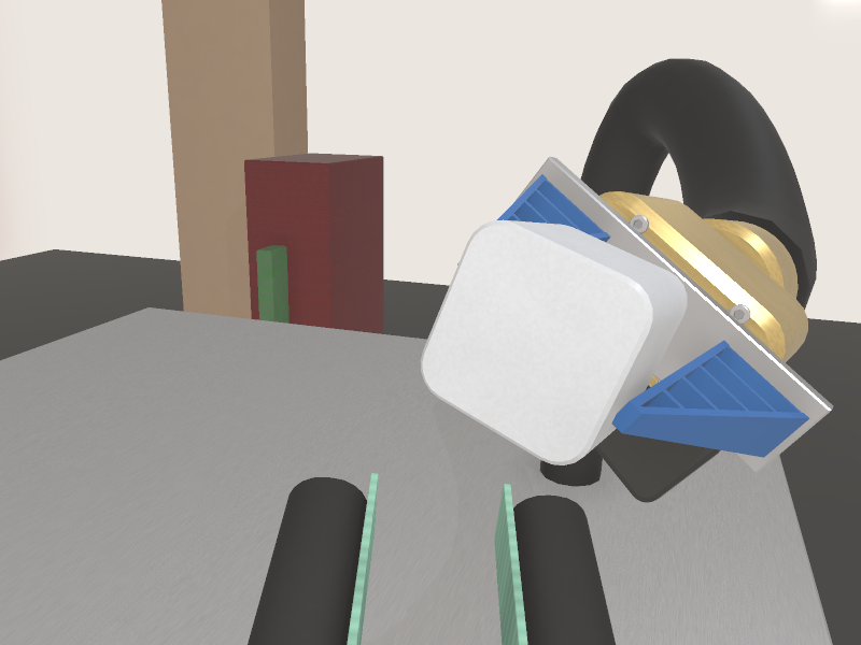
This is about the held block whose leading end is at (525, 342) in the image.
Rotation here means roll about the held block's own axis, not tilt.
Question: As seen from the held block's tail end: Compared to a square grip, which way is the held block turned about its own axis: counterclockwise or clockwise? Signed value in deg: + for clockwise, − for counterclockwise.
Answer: +17
